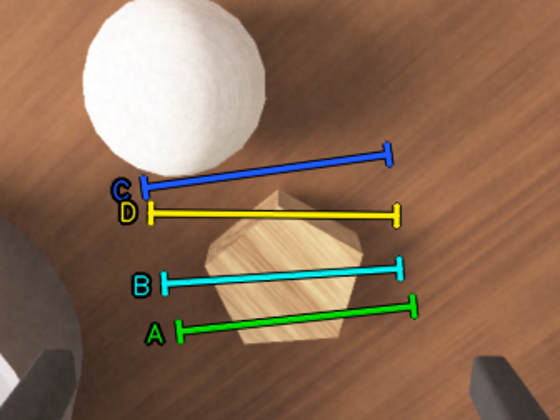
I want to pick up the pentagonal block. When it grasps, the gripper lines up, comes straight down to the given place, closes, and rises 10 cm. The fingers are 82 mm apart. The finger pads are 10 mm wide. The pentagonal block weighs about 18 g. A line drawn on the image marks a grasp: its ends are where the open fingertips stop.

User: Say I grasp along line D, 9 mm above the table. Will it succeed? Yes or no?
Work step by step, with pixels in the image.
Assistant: Open fingertips: (150, 213) and (396, 215)
Way in: clear.
The fingers overlap it by 8 mm from their tips.
They meet a corner or a slope.
That's too steep for friction to hold.
Answer: No
